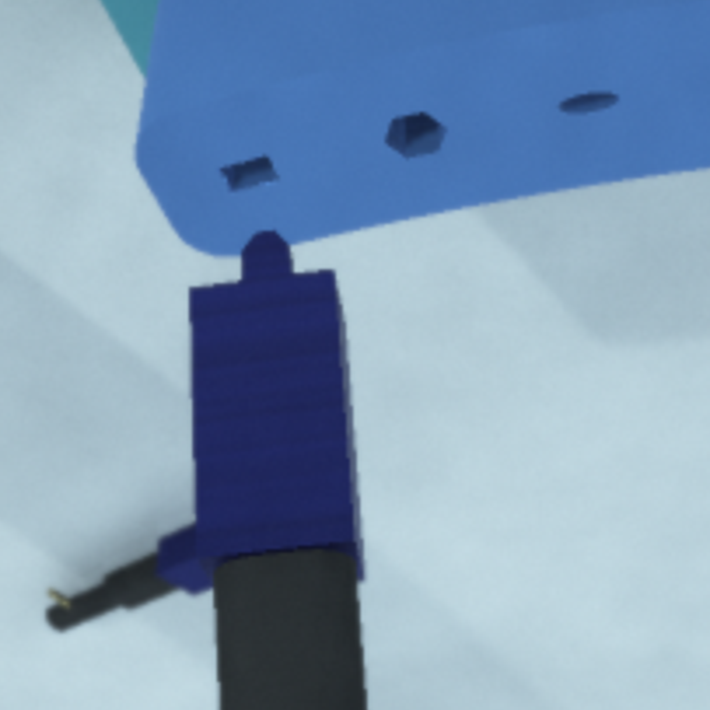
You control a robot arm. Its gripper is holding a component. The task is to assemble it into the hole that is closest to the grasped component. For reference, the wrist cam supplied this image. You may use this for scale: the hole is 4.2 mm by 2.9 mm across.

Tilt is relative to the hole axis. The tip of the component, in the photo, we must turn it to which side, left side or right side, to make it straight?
right

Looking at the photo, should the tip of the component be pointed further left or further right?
It should be pointed further right.

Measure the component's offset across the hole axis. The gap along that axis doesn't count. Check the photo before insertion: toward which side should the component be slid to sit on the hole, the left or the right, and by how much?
The left, 1.6 mm

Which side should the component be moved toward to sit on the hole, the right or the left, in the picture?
left

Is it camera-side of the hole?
Yes.

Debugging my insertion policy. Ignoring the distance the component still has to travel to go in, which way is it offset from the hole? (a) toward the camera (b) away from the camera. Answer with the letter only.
a

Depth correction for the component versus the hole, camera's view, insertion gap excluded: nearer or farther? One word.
farther

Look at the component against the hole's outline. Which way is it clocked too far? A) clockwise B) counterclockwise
A

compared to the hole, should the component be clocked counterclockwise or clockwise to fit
counterclockwise

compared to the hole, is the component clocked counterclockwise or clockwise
clockwise

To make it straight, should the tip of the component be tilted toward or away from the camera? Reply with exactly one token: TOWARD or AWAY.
AWAY

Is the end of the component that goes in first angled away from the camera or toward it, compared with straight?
toward

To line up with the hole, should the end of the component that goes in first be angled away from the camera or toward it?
away
